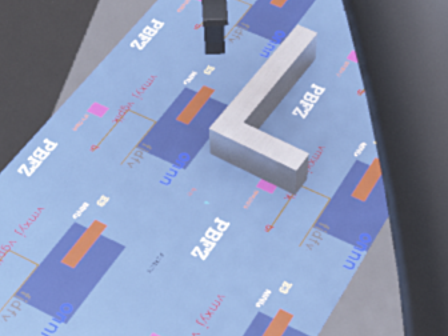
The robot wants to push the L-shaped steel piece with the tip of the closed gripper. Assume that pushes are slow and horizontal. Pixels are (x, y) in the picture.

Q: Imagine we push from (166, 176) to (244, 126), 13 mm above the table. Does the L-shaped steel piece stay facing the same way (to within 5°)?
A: Yes
